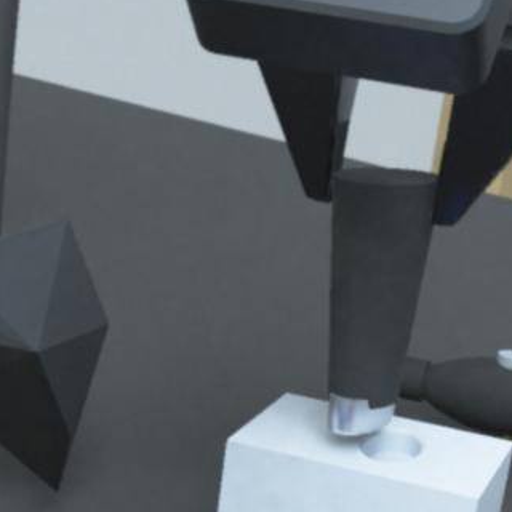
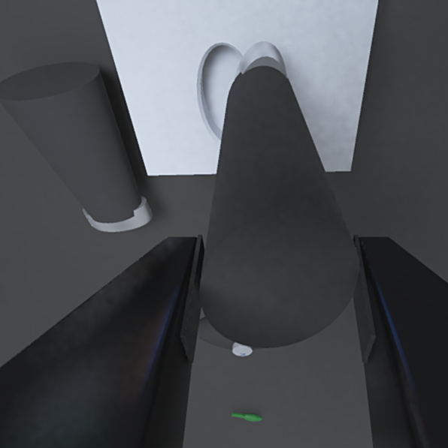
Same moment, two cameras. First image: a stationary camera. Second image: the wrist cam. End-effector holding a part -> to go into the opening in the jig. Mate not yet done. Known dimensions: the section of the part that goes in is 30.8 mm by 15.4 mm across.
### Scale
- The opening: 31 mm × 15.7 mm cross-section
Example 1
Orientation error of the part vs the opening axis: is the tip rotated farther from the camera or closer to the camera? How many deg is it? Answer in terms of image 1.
closer, 1 degree
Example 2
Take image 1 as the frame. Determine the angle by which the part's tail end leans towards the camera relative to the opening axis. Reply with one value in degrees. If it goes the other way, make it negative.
-1
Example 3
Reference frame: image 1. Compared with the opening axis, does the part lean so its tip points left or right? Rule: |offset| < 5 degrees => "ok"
ok
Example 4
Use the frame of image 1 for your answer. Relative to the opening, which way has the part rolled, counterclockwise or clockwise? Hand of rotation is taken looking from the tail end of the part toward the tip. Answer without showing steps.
clockwise
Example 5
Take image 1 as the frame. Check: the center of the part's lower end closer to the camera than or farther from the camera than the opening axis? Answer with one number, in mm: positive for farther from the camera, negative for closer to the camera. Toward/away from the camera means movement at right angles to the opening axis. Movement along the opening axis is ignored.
-2.3
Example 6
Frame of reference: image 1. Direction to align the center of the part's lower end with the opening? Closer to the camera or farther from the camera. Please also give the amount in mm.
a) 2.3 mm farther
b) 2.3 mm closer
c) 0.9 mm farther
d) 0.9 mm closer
a
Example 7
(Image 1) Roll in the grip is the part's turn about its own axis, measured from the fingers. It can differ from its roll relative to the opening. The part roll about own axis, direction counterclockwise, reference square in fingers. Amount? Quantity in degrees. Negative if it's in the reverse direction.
-8
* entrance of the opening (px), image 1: (392, 444)
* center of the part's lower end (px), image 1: (359, 422)
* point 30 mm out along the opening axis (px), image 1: (410, 344)
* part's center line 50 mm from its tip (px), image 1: (380, 247)
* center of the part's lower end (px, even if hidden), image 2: (258, 96)
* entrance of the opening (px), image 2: (227, 101)
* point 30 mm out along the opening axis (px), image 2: (222, 160)
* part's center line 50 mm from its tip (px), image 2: (271, 218)
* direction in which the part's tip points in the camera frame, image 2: [-0.08, -0.77, 0.63]
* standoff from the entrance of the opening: 5.9 mm
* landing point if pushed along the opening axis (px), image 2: (258, 86)
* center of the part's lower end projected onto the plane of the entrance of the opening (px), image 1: (356, 441)
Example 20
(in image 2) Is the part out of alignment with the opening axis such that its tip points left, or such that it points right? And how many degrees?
left, 3 degrees
